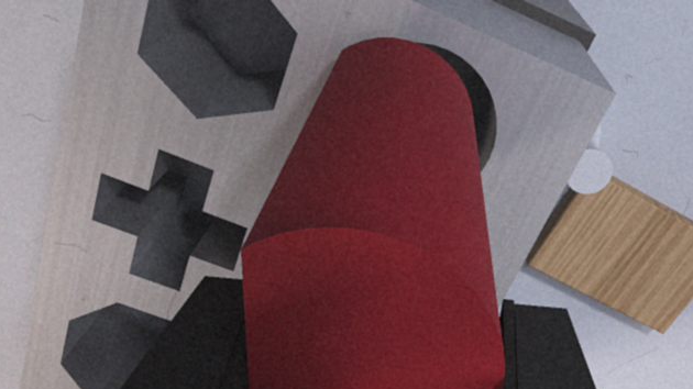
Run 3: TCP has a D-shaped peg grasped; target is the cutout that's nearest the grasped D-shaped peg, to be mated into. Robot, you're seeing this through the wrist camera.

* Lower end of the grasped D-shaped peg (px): (389, 125)
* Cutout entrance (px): (415, 127)
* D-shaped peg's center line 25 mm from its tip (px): (381, 165)
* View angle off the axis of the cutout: 17°
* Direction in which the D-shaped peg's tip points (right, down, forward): [0.00, -0.52, 0.85]
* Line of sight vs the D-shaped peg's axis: 18°
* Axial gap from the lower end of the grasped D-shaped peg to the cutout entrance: 6.7 mm
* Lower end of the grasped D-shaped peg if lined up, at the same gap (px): (413, 136)
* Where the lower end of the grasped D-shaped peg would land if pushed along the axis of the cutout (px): (391, 116)

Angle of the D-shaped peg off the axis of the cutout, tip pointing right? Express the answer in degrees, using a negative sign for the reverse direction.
-1

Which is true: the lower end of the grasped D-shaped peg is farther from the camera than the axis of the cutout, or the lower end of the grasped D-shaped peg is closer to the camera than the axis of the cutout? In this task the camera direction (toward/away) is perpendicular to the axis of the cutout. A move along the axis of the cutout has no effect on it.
Closer

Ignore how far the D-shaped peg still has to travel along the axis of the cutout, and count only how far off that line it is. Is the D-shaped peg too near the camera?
Yes

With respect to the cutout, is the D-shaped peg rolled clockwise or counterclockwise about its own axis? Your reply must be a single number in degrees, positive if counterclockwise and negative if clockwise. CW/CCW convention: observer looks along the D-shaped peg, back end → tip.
18

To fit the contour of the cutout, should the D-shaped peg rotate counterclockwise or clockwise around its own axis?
Clockwise
